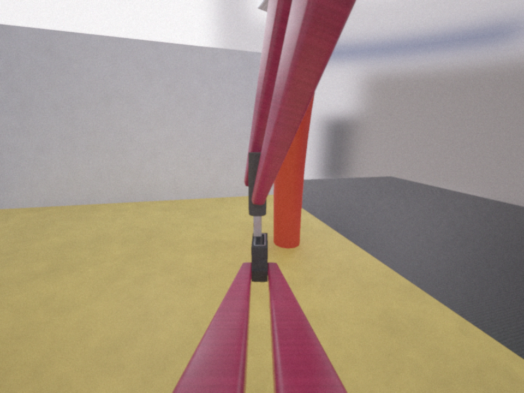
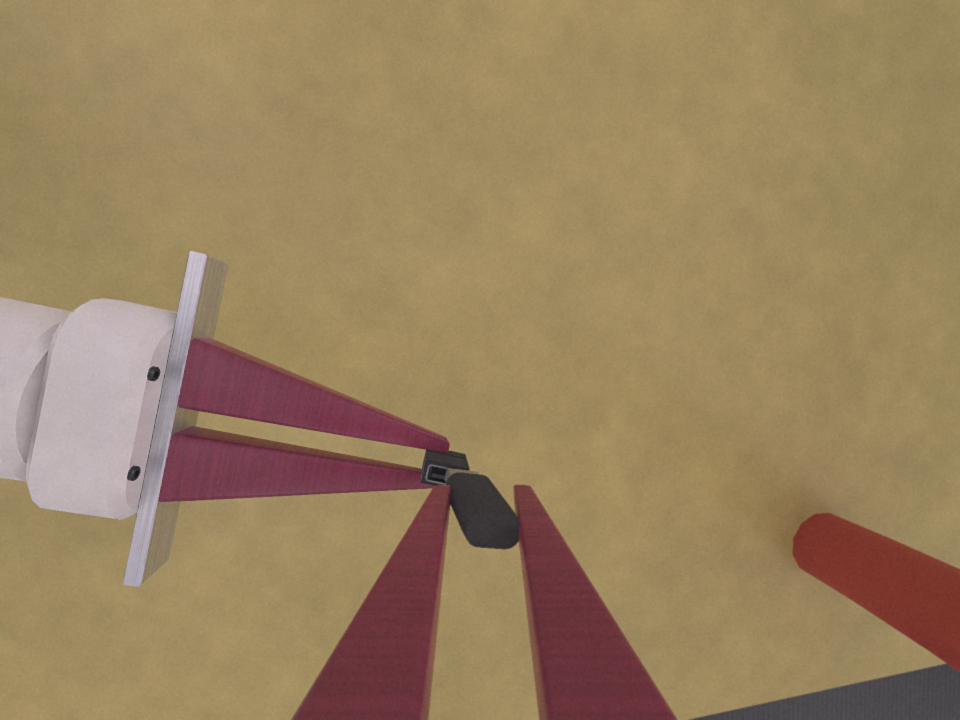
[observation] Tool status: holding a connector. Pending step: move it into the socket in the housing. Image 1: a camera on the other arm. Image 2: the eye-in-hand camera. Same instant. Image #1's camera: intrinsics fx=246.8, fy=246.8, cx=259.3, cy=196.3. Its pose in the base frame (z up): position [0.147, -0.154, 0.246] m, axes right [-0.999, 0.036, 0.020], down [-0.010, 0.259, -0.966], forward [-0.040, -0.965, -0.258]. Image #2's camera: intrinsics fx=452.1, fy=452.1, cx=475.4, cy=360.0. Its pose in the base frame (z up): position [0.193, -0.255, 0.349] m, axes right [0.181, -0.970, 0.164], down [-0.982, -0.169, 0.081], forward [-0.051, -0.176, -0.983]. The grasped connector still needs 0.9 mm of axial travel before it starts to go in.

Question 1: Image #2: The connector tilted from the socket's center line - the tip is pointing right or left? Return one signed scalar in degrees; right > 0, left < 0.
-7
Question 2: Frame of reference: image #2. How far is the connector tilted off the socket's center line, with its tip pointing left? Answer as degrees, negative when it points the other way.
7
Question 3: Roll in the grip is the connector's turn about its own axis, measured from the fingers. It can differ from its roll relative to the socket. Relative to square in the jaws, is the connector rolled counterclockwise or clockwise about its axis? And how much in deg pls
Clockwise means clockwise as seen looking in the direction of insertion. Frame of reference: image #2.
clockwise, 11°
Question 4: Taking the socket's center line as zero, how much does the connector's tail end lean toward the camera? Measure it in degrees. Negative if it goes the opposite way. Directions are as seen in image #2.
-3
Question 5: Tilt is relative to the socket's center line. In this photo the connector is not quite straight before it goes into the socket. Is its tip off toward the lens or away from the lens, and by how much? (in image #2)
Toward the lens, 3°
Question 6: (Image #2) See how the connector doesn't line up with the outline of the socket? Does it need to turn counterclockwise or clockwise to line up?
clockwise
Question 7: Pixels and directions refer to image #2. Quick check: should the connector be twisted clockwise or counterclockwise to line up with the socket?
clockwise
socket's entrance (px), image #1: (259, 239)
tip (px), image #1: (257, 232)
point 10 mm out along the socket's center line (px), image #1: (259, 222)
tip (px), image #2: (461, 475)
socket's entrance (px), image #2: (445, 476)
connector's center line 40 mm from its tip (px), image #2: (488, 522)
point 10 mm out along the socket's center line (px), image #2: (446, 484)
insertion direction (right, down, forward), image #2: [-0.09, -0.04, 0.99]
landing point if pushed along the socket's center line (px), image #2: (461, 474)
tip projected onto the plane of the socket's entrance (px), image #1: (257, 234)
